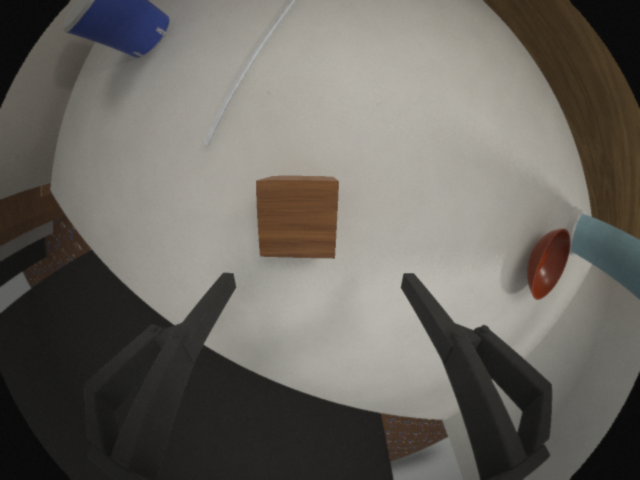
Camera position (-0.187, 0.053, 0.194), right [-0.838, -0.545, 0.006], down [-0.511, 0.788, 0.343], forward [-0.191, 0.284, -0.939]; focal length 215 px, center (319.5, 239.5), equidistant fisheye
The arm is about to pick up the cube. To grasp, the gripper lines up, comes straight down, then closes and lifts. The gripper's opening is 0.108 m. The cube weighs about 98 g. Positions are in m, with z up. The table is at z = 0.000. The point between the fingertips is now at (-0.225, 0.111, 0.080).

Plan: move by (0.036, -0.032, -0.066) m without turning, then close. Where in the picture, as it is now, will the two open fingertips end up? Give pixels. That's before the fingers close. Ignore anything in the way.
(241, 194) and (366, 193)

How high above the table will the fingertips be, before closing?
0.015 m

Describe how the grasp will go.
It's held firmly, and lifts cleanly.
